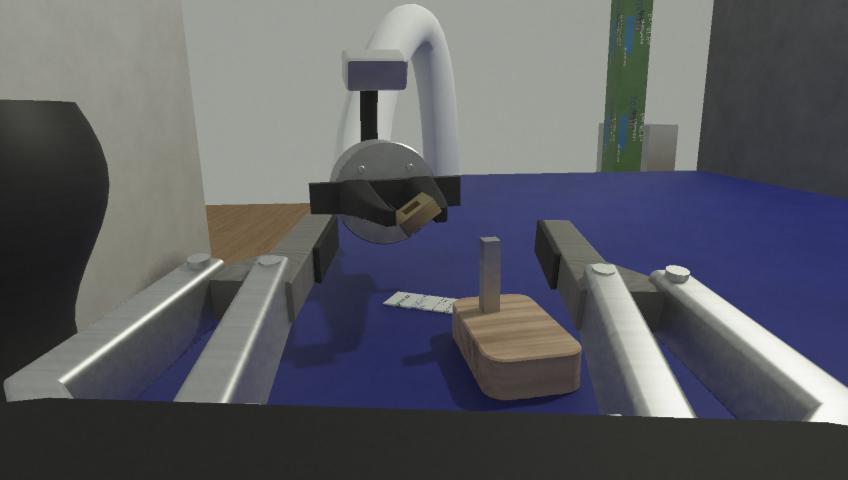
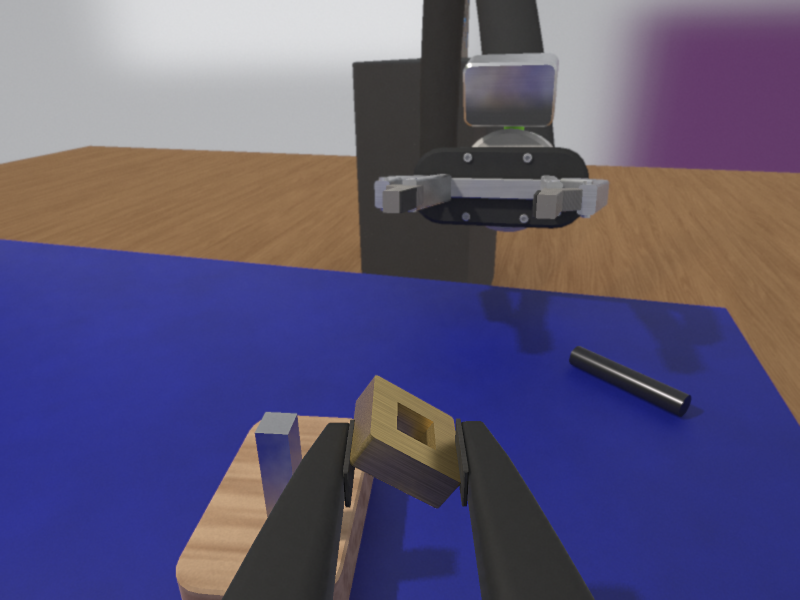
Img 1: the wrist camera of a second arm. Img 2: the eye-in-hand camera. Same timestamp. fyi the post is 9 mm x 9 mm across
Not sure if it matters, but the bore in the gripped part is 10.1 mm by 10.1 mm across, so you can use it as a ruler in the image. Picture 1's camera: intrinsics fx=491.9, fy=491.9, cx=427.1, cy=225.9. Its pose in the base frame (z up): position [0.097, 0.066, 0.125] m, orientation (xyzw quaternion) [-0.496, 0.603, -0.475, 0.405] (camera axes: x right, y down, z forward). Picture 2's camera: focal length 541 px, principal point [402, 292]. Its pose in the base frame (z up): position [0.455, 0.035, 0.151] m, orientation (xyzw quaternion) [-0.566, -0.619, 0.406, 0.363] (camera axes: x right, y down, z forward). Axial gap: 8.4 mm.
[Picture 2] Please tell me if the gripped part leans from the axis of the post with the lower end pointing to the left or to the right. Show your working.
Lower end at [394, 451]
10 mm back along its center line: [419, 421]
If it were straight, that would be at [393, 415]
The difference has a component of 25.0 px to the right
At about 4.51 px/mm, that's 25.0 / 4.51 = 5.5 mm
Its rear end leans asin(5.5 / 10) = 33° that way, so its lower end points to the left
Answer: Left

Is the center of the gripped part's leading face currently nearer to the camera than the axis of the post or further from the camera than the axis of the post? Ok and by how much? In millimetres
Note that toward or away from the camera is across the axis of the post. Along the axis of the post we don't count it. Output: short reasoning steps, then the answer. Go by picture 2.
Picture 2: lower end at [394, 451], post at [276, 422]
Picture 1: lower end at [420, 219], post at [490, 239]
Let g be the gap along the axis, d the offset away from picture 2's camera, and s the offset to the right in picture 2
s ≈ 28.1 mm
In picture 2 it looks -11.0 mm out along the axis: 0.81 g + 0.59 d - 0.07 s = -11.0
In picture 1 it looks 10.0 mm out along the axis: 0.97 g - 0.21 d - 0.13 s = 10.0
Solving: g = 8.3 mm, d = -26.7 mm
Answer: Nearer, 26.7 mm

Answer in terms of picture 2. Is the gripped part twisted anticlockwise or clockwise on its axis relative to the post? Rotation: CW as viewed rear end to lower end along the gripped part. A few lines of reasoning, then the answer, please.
Across its lower end, its midline runs from [351, 429] to [435, 473]
Matched to the post, that would run from [352, 426] to [435, 476]
So it's rolled about 6° anticlockwise
Answer: Anticlockwise
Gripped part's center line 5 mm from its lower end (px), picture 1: [415, 212]
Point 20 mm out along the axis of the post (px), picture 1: [490, 201]
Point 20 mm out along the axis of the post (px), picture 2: [268, 358]
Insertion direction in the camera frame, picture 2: [0.01, 0.91, 0.41]
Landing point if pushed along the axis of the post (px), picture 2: [395, 480]
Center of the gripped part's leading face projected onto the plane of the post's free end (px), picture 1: [420, 234]

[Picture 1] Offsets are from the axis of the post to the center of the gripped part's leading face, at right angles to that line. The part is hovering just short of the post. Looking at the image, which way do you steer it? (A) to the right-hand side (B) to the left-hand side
A

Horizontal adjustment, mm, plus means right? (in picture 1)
37.7 mm

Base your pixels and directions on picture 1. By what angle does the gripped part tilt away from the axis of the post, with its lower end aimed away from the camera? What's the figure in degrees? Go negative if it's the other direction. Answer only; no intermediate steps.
13

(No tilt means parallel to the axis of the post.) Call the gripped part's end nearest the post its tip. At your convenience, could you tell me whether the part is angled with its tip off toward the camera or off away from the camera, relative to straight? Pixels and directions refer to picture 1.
Away
